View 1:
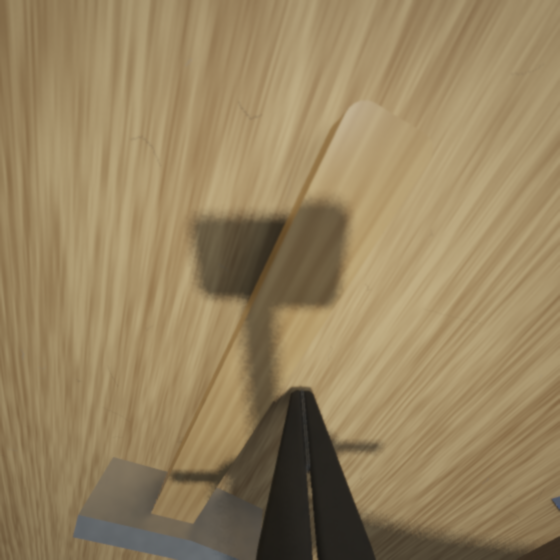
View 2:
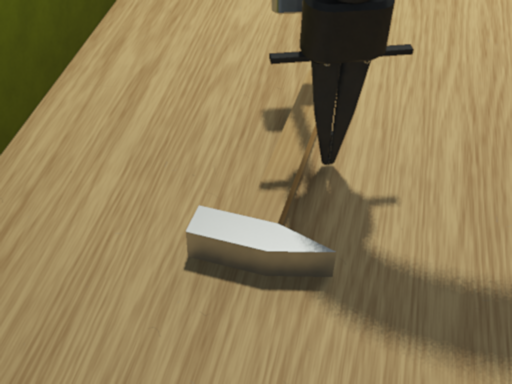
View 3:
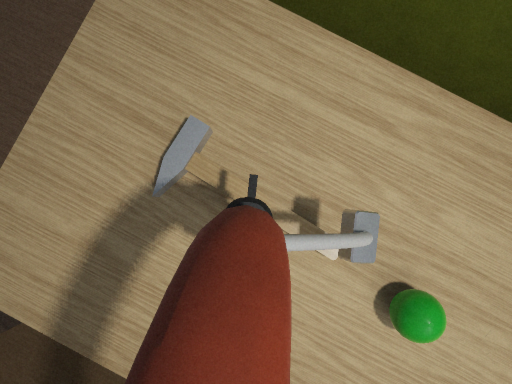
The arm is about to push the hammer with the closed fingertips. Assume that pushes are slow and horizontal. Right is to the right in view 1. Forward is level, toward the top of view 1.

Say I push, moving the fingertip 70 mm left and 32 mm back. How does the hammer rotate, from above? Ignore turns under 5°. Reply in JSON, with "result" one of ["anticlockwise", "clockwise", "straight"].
{"result": "anticlockwise"}

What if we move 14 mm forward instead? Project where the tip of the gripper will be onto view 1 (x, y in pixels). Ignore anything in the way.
[302, 374]

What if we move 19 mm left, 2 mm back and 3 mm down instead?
[269, 391]
